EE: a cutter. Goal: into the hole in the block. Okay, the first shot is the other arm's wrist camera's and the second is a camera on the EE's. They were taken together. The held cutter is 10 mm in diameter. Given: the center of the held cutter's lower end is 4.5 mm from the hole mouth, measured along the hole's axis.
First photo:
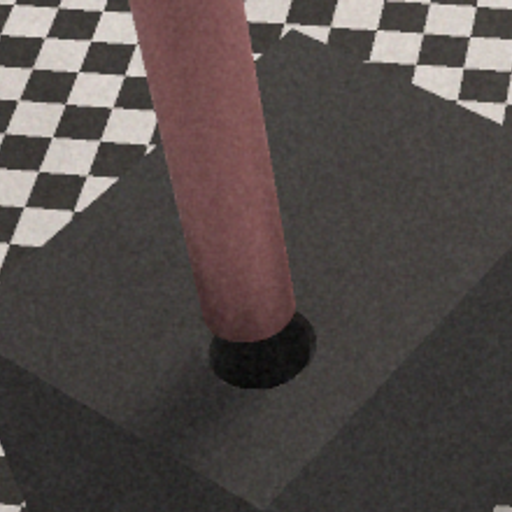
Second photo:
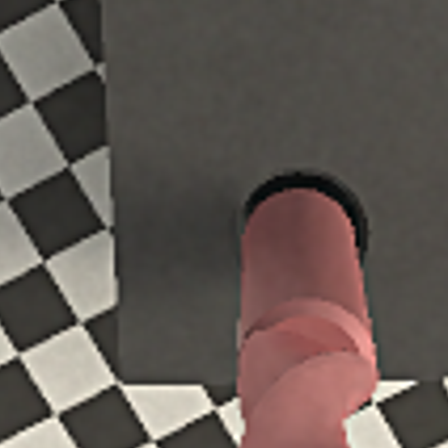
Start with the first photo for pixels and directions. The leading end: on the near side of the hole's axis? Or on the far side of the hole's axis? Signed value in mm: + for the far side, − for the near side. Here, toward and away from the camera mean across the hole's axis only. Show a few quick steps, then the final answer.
The first photo: leading end at (250, 315), hole at (259, 346)
The second photo: leading end at (298, 241), hole at (299, 234)
Let g be the gap along the axis, d the offset away from the first photo's camera, and s the offset to the right in the first photo
s ≈ -0.3 mm
In the first photo it looks 3.4 mm out along the axis: 0.67 g + 0.74 d = 3.4
In the second photo it looks 0.6 mm out along the axis: 0.25 g - 0.77 d + 0.59 s = 0.6
Solving: g = 4.6 mm, d = 0.5 mm
Final answer: 0.5
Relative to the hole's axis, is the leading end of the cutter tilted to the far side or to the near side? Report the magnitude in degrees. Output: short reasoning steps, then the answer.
If it were straight, the cutter would be seen about 43° from end-on
It's seen about 47° from end-on
Its rear end leans 47 - 43 = 4° to the far side, so its leading end points to the near side
Final answer: Near side, 4°
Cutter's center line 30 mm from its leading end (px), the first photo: (203, 85)
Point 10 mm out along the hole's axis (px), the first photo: (247, 283)
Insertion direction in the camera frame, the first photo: [0.03, 0.56, 0.83]
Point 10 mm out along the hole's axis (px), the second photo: (297, 262)
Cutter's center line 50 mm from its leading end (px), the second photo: (308, 383)
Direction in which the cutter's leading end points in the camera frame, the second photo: [-0.05, -0.27, 0.96]
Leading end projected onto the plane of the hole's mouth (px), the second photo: (299, 228)
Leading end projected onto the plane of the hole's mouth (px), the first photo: (255, 343)
